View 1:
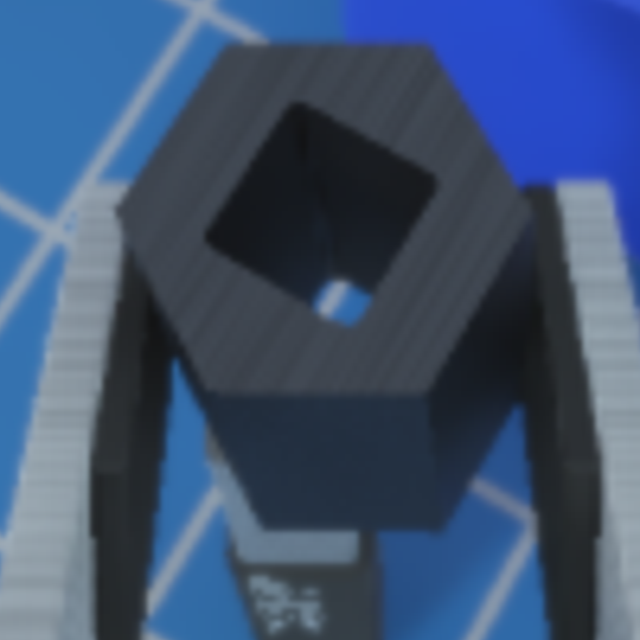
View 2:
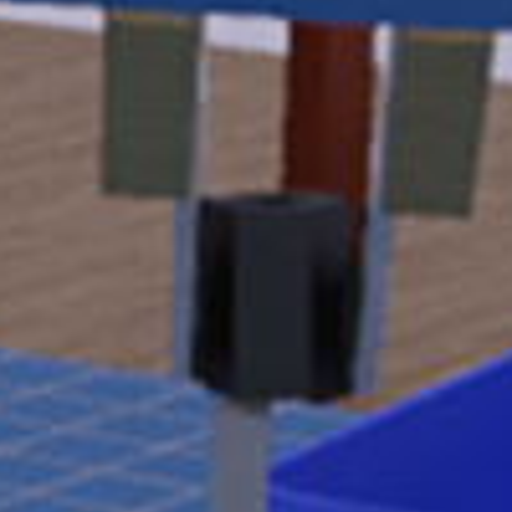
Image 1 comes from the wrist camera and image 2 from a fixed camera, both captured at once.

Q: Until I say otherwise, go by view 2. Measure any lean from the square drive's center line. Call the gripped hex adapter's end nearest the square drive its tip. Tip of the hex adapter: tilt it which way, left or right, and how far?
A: 2° to the left
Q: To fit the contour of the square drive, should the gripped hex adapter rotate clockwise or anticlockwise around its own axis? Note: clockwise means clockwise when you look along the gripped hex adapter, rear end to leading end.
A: anticlockwise
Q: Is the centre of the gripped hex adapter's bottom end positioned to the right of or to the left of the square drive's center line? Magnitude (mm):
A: right, 5 mm
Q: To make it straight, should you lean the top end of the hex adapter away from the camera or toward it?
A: toward
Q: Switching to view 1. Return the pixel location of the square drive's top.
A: [277, 391]
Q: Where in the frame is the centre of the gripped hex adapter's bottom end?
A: [356, 375]
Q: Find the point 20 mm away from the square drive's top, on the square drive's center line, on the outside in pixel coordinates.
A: [262, 313]
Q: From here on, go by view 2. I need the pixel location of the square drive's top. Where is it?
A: [241, 406]
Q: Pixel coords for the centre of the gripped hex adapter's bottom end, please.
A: [274, 391]
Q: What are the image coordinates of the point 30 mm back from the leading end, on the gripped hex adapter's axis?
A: [274, 208]
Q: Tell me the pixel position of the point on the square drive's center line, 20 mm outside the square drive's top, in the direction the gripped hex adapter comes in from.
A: [246, 286]
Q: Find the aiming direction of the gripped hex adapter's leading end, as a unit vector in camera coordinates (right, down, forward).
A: [0.01, 0.99, 0.13]
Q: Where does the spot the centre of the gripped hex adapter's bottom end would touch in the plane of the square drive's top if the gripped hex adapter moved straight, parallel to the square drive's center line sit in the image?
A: [274, 407]
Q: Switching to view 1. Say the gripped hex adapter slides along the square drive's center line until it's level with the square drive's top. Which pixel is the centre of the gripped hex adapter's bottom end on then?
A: [357, 385]
